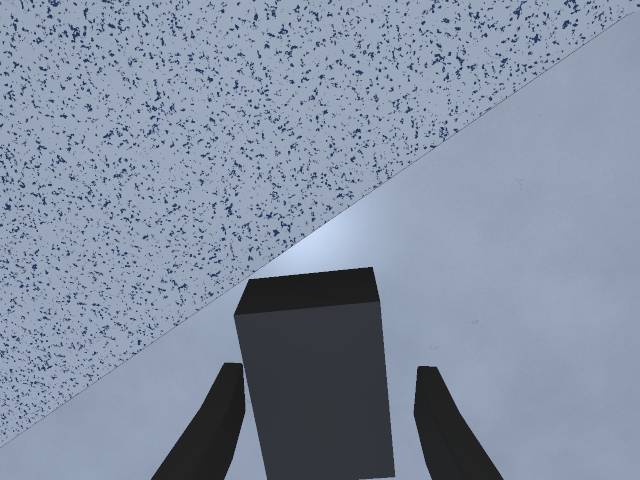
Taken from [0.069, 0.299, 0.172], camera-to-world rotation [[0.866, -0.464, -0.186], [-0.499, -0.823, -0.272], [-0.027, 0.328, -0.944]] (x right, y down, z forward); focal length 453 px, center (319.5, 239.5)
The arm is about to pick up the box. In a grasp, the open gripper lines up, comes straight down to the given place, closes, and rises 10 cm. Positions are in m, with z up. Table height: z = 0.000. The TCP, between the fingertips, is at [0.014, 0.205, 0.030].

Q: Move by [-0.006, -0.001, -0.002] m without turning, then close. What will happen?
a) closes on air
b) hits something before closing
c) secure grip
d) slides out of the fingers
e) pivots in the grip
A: c

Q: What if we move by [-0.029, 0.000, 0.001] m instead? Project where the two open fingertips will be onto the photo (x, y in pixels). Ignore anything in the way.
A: [180, 420] and [346, 423]

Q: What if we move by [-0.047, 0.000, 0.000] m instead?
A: [146, 435] and [307, 439]

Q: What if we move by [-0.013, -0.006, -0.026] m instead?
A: [238, 372] and [384, 375]

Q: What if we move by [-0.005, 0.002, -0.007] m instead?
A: [233, 376] and [397, 379]

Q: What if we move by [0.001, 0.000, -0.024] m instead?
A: [255, 351] and [407, 354]
